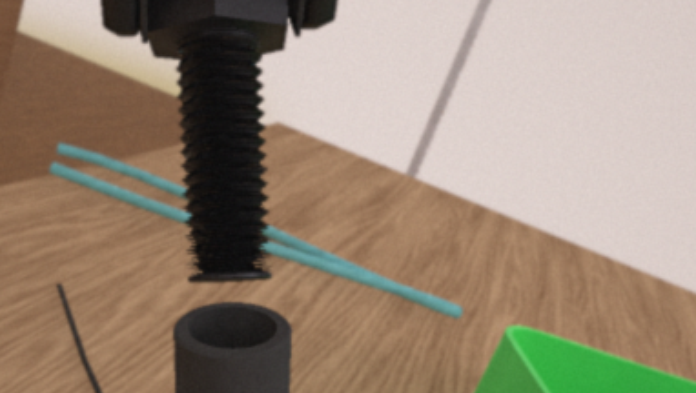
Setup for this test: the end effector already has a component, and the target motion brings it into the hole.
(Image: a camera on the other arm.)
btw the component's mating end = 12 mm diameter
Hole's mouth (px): (232,326)
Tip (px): (230,281)
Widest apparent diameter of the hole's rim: 89 px
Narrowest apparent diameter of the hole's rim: 42 px
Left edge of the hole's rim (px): (187,326)
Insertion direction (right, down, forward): [0.00, 0.91, 0.42]
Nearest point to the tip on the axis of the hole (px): (232,274)
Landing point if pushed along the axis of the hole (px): (229,334)
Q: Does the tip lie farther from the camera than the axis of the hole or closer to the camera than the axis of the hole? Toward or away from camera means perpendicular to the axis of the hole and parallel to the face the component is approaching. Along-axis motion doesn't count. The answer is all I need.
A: Closer
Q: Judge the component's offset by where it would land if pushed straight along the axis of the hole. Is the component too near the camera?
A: Yes
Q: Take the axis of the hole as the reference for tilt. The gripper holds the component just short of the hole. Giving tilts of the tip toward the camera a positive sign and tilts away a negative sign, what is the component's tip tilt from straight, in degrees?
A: +27°
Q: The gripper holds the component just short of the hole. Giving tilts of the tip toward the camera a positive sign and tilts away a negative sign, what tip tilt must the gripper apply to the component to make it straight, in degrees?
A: -27°
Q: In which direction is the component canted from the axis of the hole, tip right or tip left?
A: Right
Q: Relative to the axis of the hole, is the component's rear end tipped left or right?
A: Left
